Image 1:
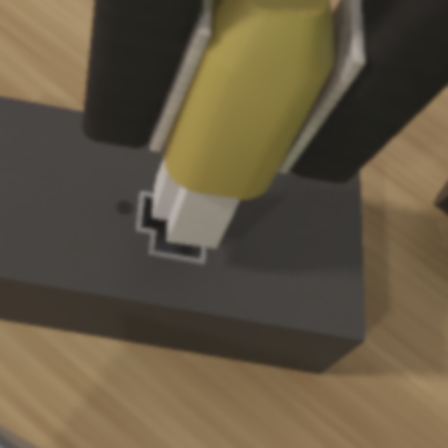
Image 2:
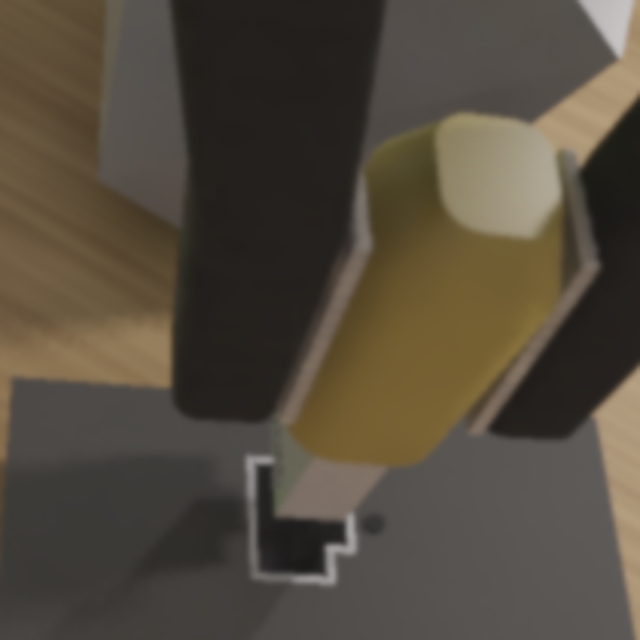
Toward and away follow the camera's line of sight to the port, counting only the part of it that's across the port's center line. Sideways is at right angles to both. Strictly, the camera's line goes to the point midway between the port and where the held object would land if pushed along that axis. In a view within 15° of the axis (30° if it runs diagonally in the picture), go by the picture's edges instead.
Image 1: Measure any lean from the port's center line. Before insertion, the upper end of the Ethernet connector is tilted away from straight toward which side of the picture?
Left

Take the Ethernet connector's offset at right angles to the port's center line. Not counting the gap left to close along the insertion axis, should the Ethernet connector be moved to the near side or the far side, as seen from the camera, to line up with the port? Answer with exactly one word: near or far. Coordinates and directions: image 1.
far

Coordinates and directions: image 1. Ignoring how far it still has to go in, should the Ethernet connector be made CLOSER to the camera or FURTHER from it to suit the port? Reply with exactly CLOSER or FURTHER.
FURTHER

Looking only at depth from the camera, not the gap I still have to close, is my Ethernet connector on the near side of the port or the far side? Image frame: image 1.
It's on the near side.

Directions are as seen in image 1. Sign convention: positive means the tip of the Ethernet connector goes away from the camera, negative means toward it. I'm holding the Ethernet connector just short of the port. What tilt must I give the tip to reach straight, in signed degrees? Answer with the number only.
2
